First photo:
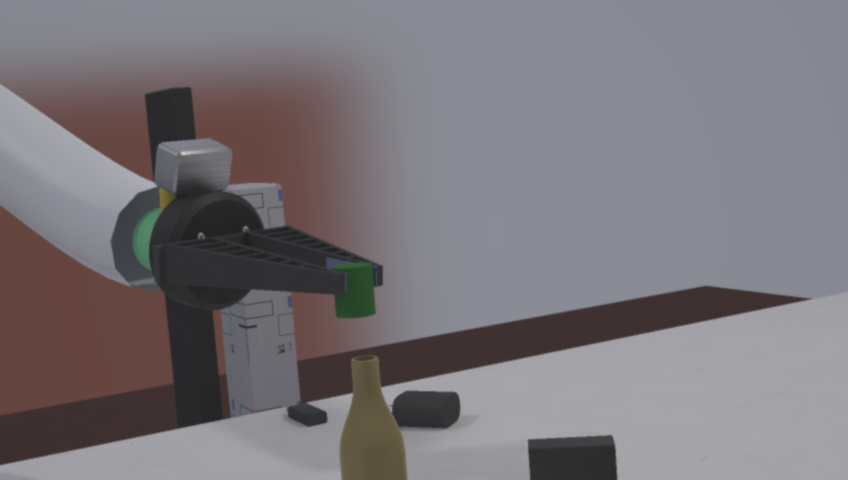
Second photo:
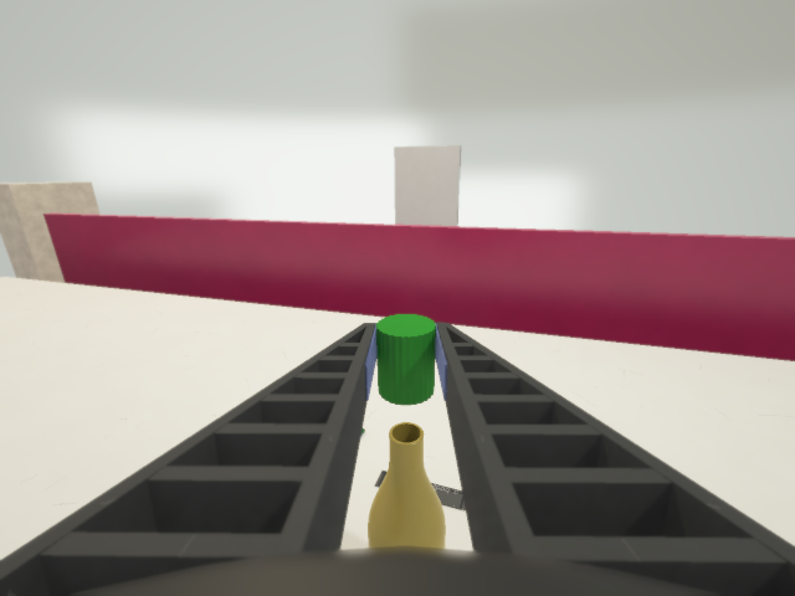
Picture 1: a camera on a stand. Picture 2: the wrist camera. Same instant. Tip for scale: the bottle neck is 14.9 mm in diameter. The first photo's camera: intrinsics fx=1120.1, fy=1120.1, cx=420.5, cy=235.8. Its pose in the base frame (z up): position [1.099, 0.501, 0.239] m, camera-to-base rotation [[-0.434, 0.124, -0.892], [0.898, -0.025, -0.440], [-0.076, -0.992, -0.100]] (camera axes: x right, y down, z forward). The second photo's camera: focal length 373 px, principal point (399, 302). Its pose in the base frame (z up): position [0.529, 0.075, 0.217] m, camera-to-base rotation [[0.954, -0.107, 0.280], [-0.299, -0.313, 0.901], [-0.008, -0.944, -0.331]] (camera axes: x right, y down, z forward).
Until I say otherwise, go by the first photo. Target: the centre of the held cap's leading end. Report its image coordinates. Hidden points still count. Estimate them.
(355, 314)
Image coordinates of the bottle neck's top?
(364, 358)
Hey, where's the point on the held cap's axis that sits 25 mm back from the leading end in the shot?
(352, 270)
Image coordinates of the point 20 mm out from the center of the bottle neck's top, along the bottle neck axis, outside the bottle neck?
(361, 322)
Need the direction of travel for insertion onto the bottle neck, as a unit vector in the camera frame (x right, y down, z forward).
[0.08, 0.99, 0.10]
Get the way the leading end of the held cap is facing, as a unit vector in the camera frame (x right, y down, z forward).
[0.08, 0.99, 0.10]
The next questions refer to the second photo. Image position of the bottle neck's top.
(406, 432)
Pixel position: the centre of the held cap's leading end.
(406, 389)
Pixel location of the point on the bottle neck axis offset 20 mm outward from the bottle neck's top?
(406, 392)
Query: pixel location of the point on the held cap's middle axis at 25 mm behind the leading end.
(406, 330)
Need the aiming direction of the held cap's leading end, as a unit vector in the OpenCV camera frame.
[0.01, 0.94, 0.33]
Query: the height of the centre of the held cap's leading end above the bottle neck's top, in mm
24.1 mm
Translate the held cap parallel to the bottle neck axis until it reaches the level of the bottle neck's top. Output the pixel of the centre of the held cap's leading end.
(406, 439)
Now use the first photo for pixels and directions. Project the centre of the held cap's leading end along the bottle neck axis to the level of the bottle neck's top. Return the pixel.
(359, 357)
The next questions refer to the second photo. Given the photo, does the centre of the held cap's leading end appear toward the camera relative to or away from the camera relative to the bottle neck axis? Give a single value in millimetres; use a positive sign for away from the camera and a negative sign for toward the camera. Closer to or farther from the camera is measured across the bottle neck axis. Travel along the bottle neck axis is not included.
-4.2
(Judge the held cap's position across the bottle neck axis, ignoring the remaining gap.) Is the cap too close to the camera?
Yes.
